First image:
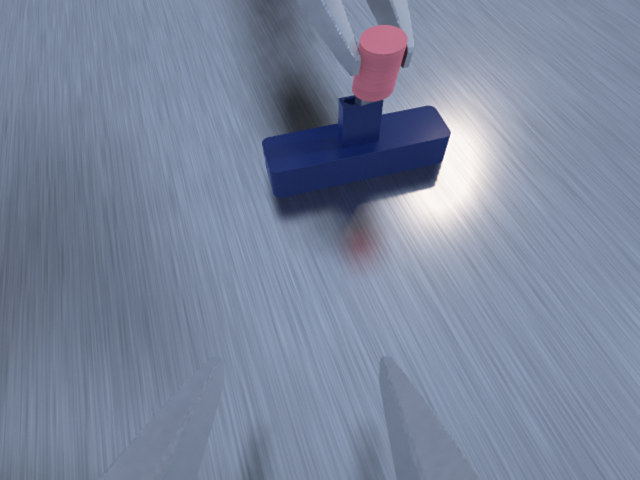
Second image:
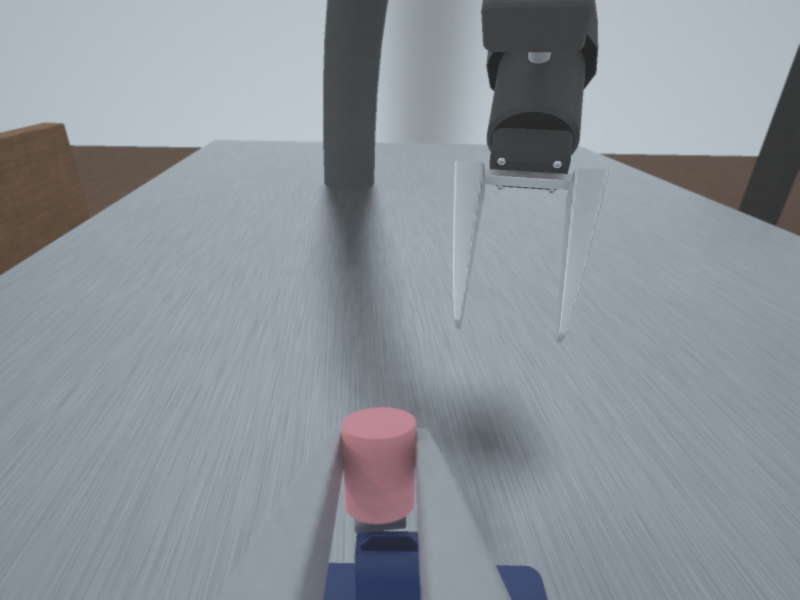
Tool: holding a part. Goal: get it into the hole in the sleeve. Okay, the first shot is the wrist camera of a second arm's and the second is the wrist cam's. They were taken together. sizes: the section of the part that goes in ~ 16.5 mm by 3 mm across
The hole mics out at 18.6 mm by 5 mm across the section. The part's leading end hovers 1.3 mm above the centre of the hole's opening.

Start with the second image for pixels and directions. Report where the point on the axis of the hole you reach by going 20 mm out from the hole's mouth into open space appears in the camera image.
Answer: x=392, y=498
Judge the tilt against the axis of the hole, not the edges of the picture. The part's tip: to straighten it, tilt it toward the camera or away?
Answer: Away, by 11°.
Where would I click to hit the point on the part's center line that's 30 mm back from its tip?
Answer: x=379, y=446
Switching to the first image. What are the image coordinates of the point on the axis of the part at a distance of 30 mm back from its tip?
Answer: x=380, y=54
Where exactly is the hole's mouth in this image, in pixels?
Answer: x=360, y=99
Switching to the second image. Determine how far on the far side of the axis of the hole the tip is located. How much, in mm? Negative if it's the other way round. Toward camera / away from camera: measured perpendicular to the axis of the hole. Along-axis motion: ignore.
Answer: 4
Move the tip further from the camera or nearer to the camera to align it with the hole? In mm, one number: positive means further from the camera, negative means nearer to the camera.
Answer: -4
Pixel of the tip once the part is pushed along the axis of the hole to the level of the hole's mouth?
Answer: x=380, y=530
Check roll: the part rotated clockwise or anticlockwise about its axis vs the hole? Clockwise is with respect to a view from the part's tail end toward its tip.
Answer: Anticlockwise
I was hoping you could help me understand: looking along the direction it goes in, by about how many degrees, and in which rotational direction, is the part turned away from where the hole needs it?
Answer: 7° counterclockwise
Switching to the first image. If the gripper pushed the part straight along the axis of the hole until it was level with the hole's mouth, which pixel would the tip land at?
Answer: x=369, y=103
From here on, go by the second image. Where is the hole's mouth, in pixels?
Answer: x=390, y=543
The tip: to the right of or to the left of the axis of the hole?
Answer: Left
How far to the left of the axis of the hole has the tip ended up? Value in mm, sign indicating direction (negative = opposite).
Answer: 3
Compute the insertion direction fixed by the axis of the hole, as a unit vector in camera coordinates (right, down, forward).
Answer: [-0.03, 0.89, 0.46]
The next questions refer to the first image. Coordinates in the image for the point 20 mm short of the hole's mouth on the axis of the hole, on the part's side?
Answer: x=363, y=65
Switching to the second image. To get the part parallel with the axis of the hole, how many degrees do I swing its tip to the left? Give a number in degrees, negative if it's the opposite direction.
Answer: 2
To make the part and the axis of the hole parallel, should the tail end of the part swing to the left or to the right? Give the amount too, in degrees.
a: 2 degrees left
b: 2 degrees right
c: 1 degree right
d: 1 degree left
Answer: b
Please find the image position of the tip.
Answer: x=380, y=527
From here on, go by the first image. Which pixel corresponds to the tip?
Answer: x=370, y=101
